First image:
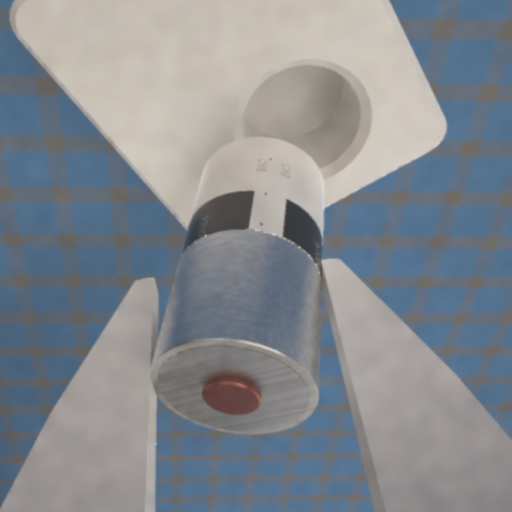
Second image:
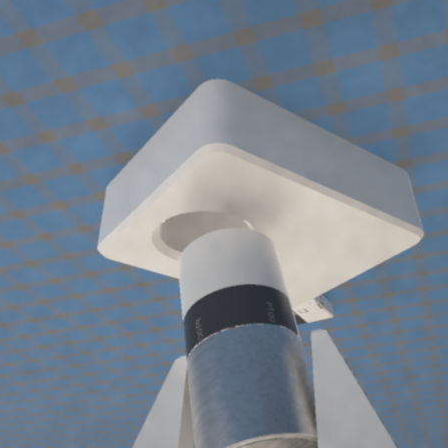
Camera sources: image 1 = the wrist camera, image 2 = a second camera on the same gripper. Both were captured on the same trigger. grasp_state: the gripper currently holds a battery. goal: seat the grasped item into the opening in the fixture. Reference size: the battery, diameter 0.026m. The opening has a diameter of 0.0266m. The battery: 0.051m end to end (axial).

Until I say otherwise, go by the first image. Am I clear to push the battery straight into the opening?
Not yet. Tilt the battery's back end 12.3 degrees to the right and 3.7 degrees nearer to the camera, pivoting on its tip. Shift the battery 11.7 mm to the right and 4.6 mm nearer to the camera. Then push it straight in.
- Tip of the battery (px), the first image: x=262, y=187
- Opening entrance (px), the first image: x=302, y=126
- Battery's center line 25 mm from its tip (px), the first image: x=249, y=273
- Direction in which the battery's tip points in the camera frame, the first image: [0.16, -0.69, 0.71]
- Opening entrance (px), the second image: x=205, y=239
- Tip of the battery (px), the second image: x=227, y=260
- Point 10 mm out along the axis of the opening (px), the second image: x=204, y=271
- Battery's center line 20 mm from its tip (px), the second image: x=240, y=328
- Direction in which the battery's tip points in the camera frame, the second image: [-0.16, -0.64, 0.75]
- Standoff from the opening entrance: 12.4 mm
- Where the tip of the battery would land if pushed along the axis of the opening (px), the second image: x=227, y=219
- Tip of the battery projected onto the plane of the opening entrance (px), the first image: x=256, y=158
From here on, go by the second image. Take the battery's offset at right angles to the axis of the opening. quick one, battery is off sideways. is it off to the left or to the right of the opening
to the right
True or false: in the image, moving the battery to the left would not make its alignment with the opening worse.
True
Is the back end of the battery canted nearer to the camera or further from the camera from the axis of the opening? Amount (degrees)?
10.6 degrees nearer
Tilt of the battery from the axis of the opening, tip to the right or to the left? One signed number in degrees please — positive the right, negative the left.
-7.3
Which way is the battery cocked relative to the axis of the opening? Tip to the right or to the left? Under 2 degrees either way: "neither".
Left
